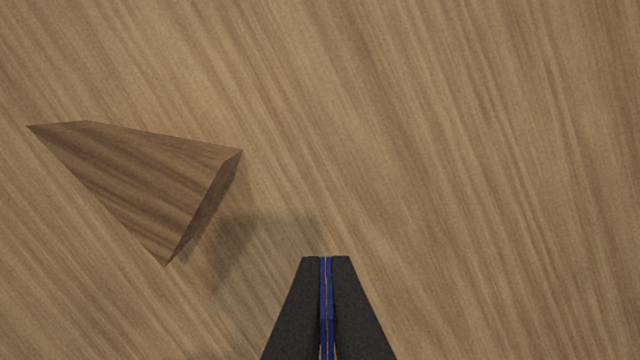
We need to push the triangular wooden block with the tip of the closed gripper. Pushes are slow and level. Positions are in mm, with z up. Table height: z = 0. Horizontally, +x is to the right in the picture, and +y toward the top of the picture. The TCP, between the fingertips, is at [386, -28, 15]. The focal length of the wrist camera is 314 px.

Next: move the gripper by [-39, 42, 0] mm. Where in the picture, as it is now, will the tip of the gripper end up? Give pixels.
[186, 145]

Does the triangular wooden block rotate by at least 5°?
Yes.

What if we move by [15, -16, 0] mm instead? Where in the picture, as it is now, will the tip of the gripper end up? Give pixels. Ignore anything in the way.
[370, 322]

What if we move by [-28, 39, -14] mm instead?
[240, 147]
